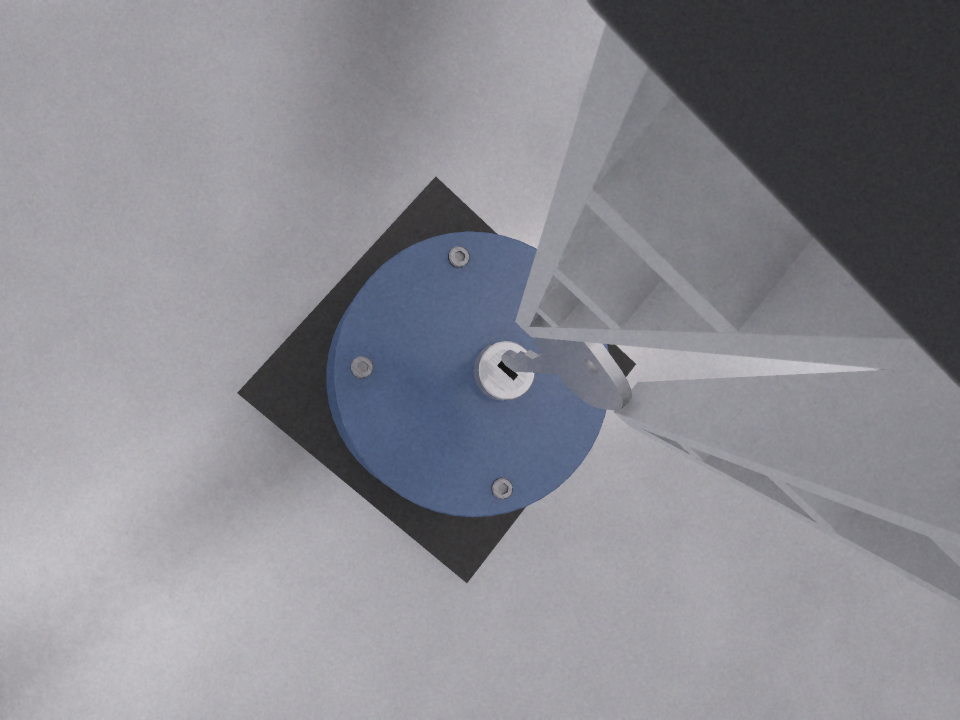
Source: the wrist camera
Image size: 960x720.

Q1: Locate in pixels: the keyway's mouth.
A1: (507, 370)
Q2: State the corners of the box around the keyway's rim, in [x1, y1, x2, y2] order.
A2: [496, 360, 518, 380]
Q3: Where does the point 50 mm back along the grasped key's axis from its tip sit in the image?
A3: (589, 361)
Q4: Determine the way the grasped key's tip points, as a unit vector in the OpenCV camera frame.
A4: [-0.33, -0.01, 0.94]
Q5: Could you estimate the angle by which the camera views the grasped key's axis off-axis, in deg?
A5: 21 degrees
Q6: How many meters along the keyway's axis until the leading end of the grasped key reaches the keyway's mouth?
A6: 0.0081 m
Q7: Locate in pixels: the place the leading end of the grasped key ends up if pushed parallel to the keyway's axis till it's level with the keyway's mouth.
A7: (497, 362)
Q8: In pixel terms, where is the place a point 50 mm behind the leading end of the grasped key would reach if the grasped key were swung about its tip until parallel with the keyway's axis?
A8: (573, 346)
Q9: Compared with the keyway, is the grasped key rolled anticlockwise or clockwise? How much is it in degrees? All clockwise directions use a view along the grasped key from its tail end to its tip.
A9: clockwise, 10 degrees
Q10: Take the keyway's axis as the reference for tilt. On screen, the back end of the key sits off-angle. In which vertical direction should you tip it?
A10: Up
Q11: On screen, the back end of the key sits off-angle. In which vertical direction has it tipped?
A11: Down
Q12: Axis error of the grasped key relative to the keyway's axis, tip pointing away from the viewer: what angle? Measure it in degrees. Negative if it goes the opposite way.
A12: -4
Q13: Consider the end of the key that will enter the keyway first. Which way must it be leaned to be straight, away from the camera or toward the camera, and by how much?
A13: Away from the camera, 4°
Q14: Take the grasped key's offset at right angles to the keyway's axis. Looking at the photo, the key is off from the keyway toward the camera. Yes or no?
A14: Yes
